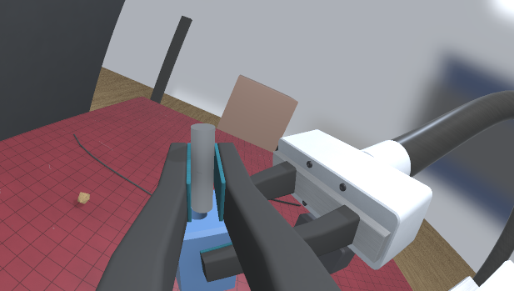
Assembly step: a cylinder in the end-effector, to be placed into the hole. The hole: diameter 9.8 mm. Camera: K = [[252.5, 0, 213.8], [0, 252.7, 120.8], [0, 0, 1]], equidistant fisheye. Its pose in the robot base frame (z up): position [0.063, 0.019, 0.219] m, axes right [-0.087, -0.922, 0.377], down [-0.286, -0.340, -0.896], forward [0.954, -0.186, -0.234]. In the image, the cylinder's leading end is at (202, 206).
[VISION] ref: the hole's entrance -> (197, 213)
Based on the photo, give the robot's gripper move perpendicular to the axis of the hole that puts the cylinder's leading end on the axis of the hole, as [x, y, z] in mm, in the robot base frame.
[10.5, 1.7, -0.6]

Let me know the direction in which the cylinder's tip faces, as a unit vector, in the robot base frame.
[0.00, -0.35, -0.94]

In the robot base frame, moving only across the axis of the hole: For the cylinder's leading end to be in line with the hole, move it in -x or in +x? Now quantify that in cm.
1.05 cm +x

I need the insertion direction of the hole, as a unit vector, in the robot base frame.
[0.00, -0.35, -0.94]

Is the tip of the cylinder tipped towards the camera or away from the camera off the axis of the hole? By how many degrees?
0°

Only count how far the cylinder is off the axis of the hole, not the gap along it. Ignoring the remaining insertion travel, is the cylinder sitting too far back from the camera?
No.

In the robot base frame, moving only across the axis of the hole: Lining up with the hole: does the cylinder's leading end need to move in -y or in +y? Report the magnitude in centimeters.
0.17 cm +y
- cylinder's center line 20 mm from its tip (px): (202, 167)
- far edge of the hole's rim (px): (197, 207)
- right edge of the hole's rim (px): (206, 213)
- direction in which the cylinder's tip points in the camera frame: [-0.03, 0.96, 0.28]
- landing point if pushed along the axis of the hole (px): (201, 226)
